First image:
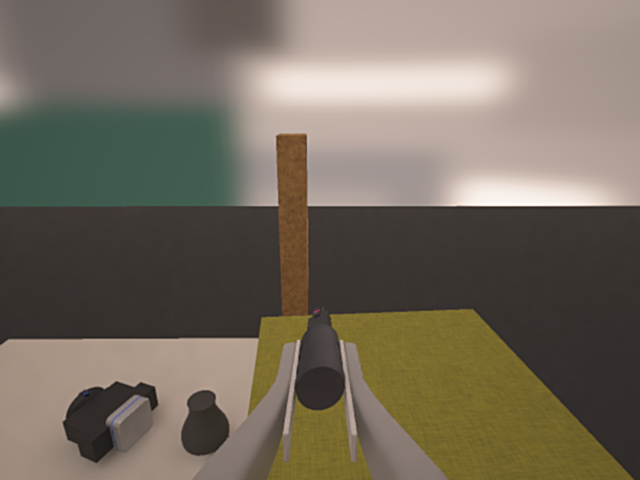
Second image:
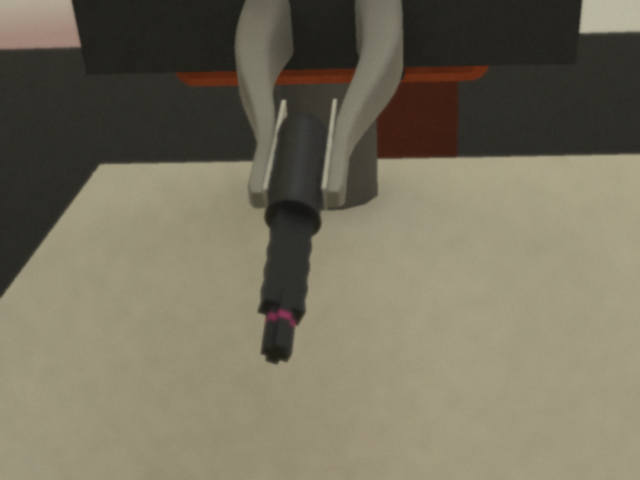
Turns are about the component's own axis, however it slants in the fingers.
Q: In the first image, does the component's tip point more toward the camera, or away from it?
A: Away

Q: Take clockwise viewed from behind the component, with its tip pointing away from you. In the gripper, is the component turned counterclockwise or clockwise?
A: Counterclockwise

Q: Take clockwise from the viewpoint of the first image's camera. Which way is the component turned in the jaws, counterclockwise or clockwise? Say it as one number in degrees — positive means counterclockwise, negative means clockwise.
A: 25.9
